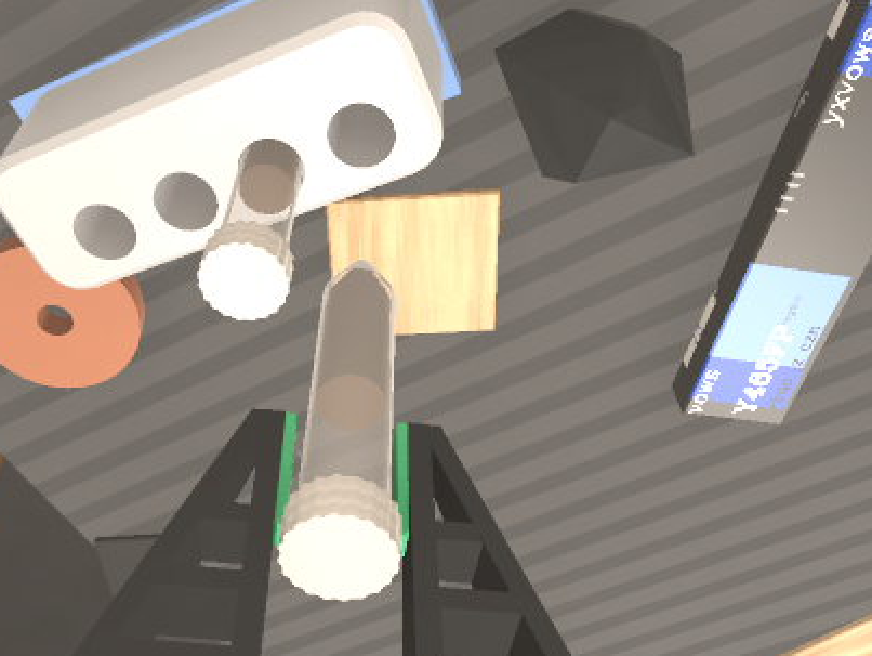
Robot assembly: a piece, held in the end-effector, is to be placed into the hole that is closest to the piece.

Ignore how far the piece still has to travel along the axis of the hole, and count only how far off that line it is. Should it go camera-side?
Yes.
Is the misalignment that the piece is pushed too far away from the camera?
Yes
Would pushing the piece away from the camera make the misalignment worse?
Yes
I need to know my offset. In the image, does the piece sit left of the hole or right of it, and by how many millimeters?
Right of it, 3 mm
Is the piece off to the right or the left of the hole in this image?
The right
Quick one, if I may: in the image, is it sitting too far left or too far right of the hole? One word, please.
right
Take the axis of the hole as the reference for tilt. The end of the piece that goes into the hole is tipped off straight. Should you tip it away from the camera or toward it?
toward
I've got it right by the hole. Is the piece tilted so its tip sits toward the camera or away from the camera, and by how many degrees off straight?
Tip away from the camera, 2.2°
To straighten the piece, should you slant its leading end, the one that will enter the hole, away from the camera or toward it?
toward
